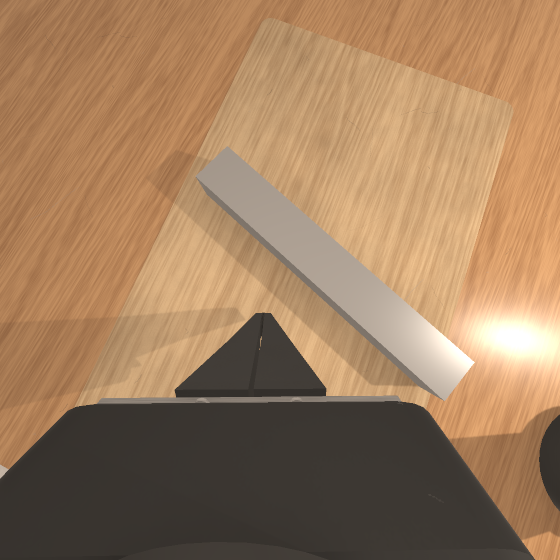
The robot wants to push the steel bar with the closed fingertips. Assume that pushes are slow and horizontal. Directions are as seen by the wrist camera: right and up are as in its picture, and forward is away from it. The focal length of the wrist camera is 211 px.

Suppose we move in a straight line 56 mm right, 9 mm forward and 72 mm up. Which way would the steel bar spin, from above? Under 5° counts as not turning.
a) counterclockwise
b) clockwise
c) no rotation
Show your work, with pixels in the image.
The push goes from (263, 318) to (335, 224).
In the image, it goes mostly up.
The center of mass is at (324, 268).
The push's line passes left of the center of mass.
Pushing up, left of the center of mass, turns it clockwise.
Answer: b

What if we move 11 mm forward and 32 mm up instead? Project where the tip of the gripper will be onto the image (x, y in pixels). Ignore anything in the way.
(264, 275)

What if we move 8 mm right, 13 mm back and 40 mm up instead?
(274, 262)
